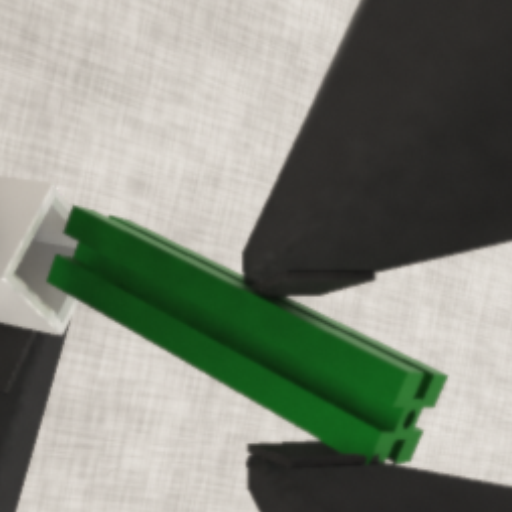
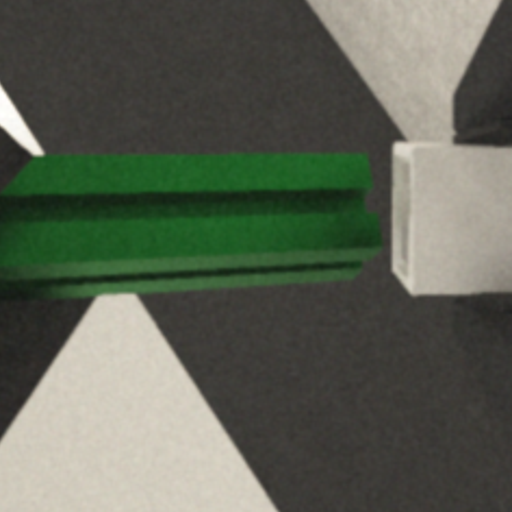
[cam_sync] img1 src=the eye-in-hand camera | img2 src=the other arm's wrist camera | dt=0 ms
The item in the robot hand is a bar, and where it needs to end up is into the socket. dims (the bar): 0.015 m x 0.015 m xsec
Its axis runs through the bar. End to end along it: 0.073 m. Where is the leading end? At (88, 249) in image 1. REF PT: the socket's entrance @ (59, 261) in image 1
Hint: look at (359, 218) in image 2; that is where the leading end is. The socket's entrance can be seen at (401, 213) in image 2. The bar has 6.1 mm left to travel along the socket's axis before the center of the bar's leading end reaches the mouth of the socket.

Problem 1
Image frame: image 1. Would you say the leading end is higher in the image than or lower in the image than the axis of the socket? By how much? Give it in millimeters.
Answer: Higher, 3.2 mm
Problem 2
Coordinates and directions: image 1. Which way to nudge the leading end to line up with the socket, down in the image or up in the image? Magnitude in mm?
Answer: Down, 3.2 mm
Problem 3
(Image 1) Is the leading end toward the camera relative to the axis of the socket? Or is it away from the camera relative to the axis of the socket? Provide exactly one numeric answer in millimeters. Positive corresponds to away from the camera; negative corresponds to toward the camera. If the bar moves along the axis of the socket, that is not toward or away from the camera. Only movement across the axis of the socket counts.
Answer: 0.5
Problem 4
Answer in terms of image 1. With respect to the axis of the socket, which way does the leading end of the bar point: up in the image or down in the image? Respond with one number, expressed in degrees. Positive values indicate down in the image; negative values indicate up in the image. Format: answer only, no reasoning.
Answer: -14
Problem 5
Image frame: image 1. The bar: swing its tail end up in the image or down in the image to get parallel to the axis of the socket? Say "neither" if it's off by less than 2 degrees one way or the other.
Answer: Up
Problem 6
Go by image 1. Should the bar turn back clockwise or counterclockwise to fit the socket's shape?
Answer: clockwise
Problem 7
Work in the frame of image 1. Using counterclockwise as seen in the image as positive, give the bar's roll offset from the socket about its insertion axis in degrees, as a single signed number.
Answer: 27
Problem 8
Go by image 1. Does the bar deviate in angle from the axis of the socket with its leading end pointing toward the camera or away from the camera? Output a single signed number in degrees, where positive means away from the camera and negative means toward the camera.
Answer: 8
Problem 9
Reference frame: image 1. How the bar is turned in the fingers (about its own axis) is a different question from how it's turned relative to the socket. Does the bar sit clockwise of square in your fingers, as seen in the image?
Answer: Yes
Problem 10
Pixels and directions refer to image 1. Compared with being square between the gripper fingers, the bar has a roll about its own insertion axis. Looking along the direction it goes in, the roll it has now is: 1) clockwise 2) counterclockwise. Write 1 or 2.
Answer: 1
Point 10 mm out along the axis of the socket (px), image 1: (101, 269)
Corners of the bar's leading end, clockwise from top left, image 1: (72, 204), (129, 219), (103, 291), (45, 281)
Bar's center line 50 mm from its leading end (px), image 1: (292, 357)
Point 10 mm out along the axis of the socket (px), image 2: (335, 213)
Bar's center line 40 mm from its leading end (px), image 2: (84, 227)
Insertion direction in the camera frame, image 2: [0.98, 0.00, 0.19]
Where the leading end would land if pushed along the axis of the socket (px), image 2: (398, 218)
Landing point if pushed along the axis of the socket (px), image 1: (63, 245)
